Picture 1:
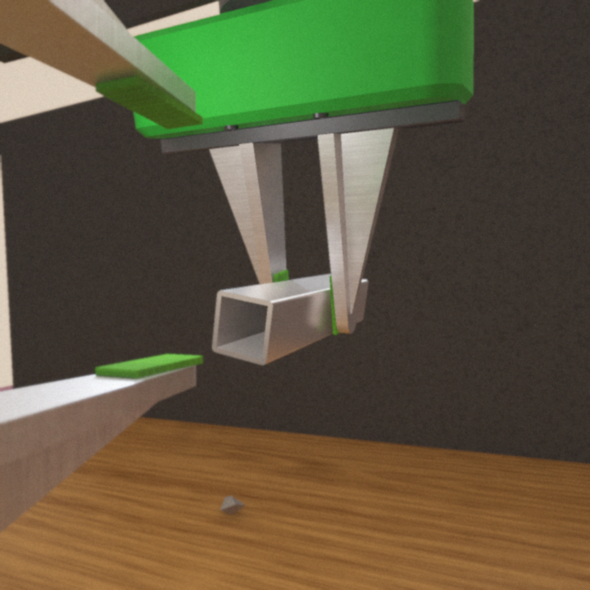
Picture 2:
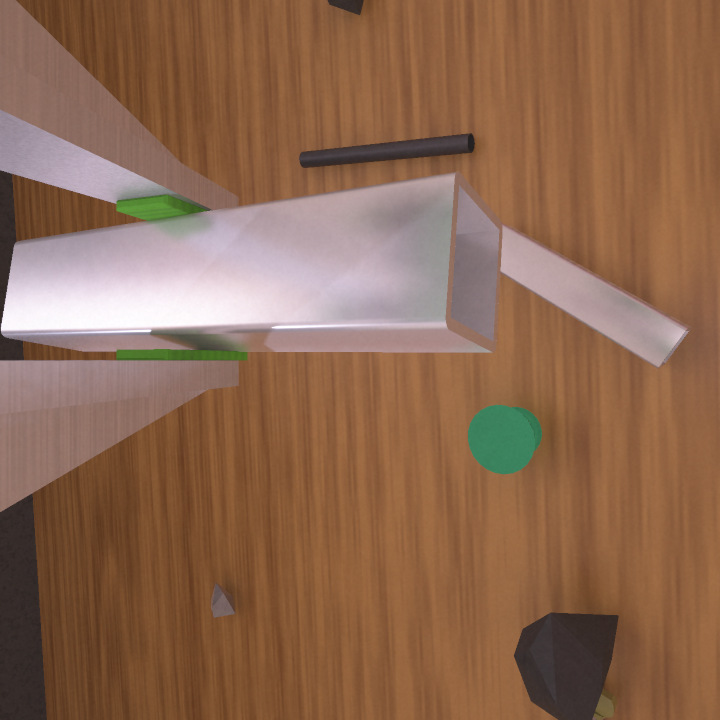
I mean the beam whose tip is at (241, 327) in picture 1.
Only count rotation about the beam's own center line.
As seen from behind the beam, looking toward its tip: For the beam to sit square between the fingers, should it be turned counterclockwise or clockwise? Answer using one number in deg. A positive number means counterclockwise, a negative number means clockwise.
-8

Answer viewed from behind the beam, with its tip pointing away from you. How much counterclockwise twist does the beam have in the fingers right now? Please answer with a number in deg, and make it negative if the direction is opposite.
8

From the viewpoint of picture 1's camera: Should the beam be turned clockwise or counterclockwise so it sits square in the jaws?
counterclockwise

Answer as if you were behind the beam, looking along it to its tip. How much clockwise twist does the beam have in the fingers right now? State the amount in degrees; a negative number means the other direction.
-8
